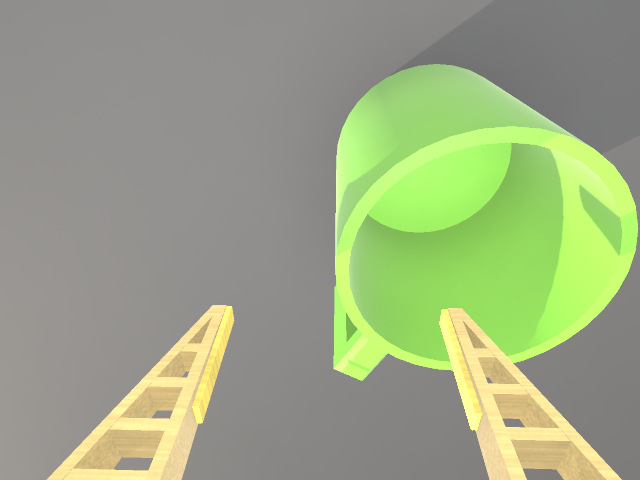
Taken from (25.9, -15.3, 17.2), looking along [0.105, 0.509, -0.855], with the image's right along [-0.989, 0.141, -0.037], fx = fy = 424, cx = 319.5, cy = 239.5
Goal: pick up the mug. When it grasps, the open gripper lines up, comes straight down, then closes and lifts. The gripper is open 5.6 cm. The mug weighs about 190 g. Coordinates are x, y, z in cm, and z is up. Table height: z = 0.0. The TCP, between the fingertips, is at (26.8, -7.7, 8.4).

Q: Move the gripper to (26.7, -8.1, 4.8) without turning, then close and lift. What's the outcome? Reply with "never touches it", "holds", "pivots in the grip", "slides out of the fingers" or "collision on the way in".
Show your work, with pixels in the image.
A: Open fingertips: (256, 233) and (422, 234)
Their height above the table: 4.8 cm
Way in: clear.
The fingers overlap it by 3.3 cm from their tips.
Width at the pads: 0.3 cm
Once gripped, the pads press on it head-on.
Weight: about 190 g
Center of mass: (431, 206), 3.1 cm horizontally from the middle of where it's gripped
The pads can hold that.
Answer: holds

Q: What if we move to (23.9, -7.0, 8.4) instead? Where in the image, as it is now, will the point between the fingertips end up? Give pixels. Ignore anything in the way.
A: (445, 324)

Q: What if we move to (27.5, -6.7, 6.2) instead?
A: (319, 294)

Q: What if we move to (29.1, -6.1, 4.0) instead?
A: (283, 274)

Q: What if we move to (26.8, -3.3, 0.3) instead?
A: (347, 270)
